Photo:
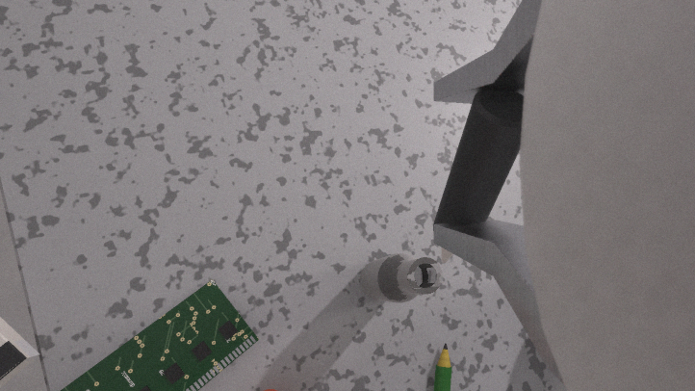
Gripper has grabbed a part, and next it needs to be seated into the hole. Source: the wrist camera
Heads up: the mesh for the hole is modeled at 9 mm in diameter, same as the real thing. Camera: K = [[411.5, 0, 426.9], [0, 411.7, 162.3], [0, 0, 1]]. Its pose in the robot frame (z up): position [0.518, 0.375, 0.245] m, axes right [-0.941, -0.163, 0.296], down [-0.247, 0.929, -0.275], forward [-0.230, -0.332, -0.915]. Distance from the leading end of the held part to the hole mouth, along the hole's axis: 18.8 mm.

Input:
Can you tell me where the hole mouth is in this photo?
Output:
(425, 275)
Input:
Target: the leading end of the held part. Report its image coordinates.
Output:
(443, 261)
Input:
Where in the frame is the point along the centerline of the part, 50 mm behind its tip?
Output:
(484, 156)
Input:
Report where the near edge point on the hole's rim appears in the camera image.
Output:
(414, 277)
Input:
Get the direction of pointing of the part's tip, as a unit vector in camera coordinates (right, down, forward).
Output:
[-0.18, 0.69, 0.70]
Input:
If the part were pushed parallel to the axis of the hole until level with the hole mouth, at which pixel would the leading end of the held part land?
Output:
(427, 263)
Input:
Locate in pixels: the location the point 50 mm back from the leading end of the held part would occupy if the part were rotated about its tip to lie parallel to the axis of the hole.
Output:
(517, 248)
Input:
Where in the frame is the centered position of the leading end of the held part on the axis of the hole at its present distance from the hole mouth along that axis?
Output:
(442, 274)
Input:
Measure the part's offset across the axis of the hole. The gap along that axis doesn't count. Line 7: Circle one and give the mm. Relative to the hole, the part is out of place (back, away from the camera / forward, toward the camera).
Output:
Back, away from the camera, 1.2 mm
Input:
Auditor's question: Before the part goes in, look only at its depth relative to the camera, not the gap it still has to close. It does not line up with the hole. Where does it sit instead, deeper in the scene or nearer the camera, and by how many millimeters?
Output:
Deeper in the scene, 1.2 mm
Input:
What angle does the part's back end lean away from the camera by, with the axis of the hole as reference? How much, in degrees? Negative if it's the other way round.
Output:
-2
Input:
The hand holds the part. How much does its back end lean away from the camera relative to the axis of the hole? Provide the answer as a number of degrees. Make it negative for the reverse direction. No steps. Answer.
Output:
-2
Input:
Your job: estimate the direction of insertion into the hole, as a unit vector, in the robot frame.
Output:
[0.00, 0.00, -1.00]
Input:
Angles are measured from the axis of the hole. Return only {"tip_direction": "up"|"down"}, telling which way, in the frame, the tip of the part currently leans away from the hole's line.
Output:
{"tip_direction": "down"}
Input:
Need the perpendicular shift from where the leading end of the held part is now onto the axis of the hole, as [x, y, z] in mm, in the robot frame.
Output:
[-0.1, 4.3, 0.0]
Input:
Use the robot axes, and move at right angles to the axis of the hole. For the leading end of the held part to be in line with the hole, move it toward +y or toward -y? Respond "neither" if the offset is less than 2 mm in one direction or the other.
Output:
+y
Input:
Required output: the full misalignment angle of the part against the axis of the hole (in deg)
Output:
28 degrees
